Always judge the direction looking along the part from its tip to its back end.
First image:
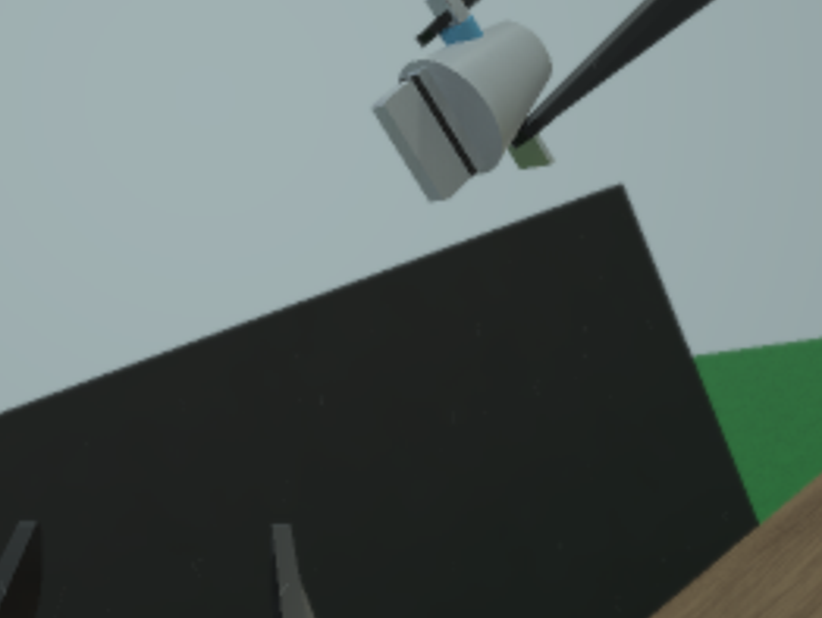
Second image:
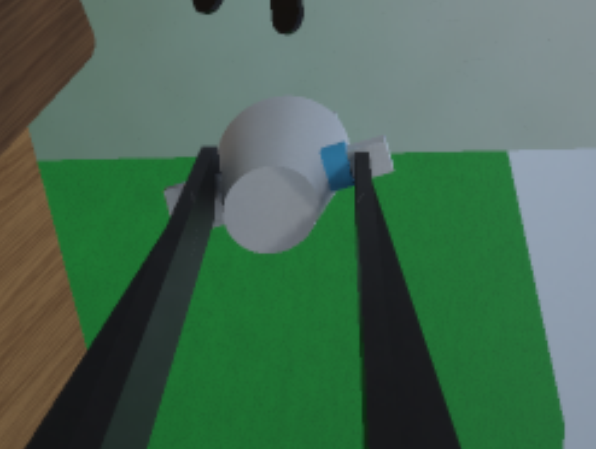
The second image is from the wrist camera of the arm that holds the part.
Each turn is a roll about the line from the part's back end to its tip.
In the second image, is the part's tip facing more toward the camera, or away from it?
away
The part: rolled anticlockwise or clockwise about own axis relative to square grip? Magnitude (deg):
clockwise, 16.1°
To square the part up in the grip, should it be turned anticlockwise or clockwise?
anticlockwise
